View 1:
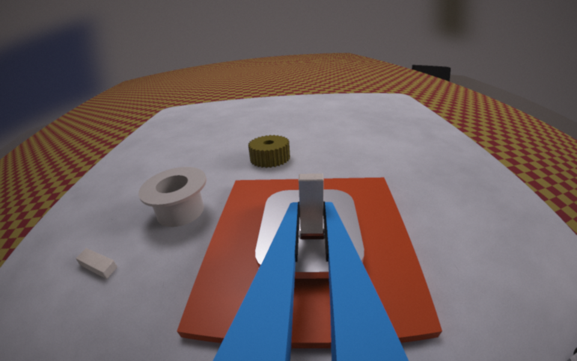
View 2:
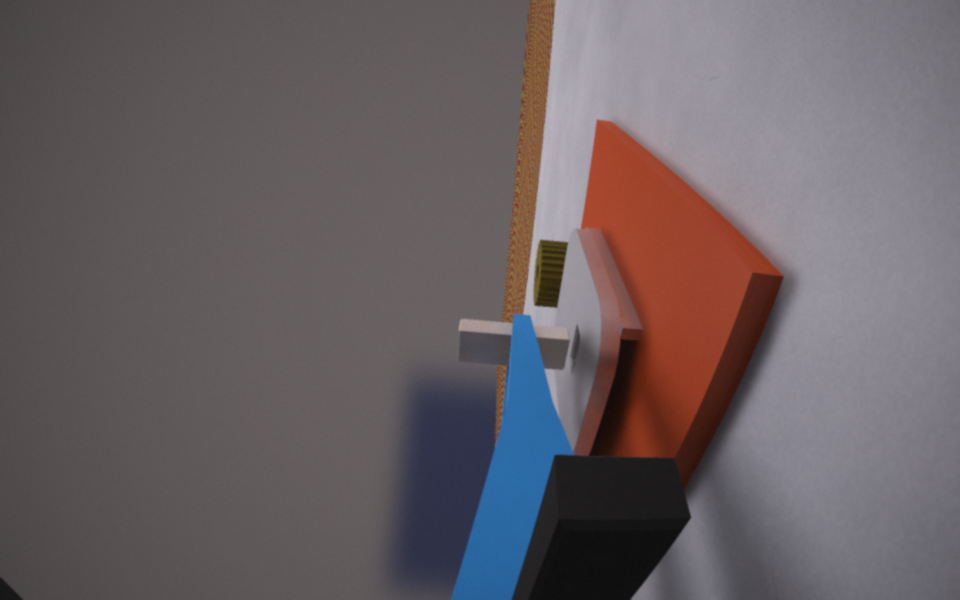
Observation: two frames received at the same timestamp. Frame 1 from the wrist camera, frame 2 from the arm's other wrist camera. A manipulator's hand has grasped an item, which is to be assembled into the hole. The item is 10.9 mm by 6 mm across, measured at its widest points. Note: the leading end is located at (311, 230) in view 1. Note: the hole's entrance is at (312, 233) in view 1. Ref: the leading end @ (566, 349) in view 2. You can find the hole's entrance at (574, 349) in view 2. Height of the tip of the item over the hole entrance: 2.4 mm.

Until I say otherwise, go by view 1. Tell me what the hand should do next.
It's lined up and straight, so push it straight in.

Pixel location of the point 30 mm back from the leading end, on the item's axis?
(311, 177)

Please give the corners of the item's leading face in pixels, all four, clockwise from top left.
(301, 226), (321, 226), (322, 233), (301, 233)

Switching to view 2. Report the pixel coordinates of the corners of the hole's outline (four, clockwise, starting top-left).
(577, 324), (580, 339), (572, 373), (569, 358)

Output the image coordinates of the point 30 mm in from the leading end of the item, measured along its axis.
(460, 340)

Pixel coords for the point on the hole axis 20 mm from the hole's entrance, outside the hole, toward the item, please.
(504, 343)

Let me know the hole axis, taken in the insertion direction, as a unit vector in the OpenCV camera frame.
[1.00, 0.08, -0.02]

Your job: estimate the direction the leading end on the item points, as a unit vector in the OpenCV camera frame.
[1.00, 0.09, -0.02]

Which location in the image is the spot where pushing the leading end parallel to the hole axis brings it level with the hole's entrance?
(574, 349)

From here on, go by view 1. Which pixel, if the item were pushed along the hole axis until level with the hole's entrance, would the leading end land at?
(311, 233)
